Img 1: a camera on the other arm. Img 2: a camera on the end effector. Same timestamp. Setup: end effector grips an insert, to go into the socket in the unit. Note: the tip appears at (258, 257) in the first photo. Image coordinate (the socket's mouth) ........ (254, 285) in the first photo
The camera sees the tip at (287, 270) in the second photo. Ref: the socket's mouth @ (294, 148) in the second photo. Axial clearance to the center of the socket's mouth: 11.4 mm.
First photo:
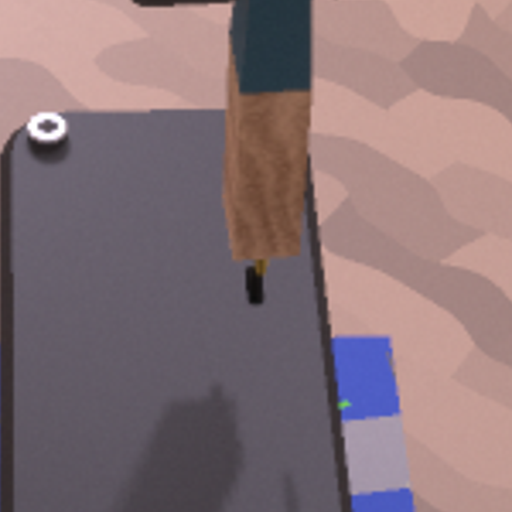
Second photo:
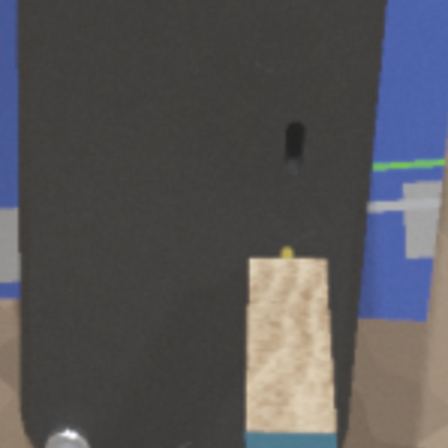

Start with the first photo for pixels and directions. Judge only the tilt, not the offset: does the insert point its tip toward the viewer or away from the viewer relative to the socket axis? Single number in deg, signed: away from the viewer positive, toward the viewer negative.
2

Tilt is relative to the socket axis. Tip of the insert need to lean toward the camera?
Yes

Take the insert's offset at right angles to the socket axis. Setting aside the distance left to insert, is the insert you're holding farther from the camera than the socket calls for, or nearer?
Nearer

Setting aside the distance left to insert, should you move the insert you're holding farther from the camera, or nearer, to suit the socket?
Farther
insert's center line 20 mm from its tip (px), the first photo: (267, 117)
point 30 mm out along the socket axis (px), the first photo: (271, 76)
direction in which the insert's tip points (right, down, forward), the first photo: [0.00, 0.60, 0.80]
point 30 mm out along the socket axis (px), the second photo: (307, 325)
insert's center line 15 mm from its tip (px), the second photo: (288, 373)
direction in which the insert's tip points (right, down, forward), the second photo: [0.07, -0.39, 0.92]
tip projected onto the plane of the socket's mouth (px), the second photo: (283, 208)
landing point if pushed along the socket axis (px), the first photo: (252, 332)
